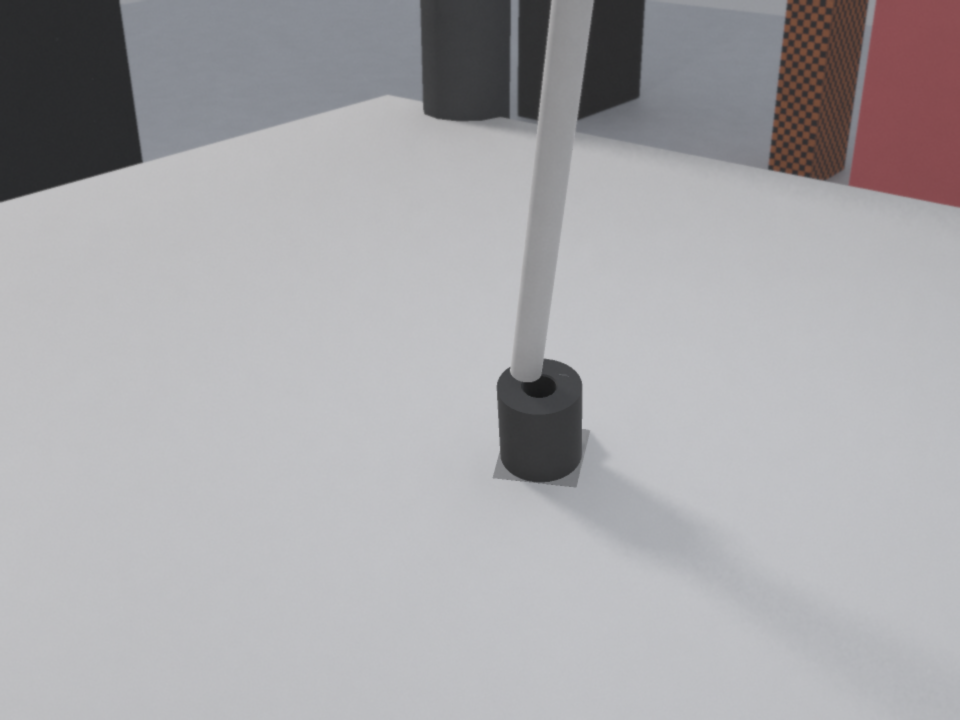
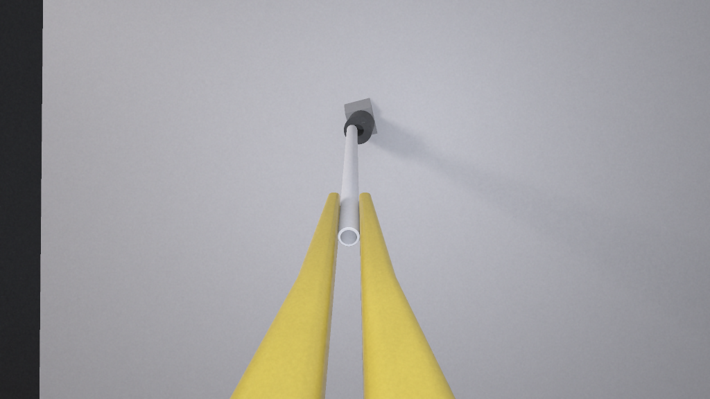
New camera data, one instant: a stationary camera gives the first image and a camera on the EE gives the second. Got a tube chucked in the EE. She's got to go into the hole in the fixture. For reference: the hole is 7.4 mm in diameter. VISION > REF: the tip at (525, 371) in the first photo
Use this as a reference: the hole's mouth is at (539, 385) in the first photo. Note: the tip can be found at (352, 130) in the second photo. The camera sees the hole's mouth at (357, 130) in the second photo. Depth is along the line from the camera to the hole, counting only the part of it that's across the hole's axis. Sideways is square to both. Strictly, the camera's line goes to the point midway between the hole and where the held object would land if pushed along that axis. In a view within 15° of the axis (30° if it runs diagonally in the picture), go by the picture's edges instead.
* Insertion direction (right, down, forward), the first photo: [0.05, 0.78, 0.63]
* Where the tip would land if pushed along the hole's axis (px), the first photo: (526, 379)
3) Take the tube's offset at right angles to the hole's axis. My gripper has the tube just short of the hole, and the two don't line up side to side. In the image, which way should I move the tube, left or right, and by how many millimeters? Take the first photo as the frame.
Right, 2.9 mm
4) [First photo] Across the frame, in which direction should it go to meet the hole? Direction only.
right
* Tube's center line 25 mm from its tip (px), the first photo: (537, 281)
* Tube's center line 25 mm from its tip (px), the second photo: (351, 140)
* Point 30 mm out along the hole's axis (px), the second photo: (351, 142)
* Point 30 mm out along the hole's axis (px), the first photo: (536, 272)
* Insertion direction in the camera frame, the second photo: [0.13, -0.42, 0.90]
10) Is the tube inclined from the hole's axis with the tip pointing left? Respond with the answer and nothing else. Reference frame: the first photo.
Yes
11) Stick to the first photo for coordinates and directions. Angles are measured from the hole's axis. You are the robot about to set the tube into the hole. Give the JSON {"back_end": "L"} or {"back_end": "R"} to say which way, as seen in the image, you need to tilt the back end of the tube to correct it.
{"back_end": "L"}
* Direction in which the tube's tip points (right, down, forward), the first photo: [-0.06, 0.73, 0.68]
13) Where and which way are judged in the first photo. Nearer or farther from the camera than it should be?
farther
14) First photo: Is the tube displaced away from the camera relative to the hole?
Yes
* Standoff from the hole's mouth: 2.4 mm
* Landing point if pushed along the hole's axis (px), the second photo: (352, 129)
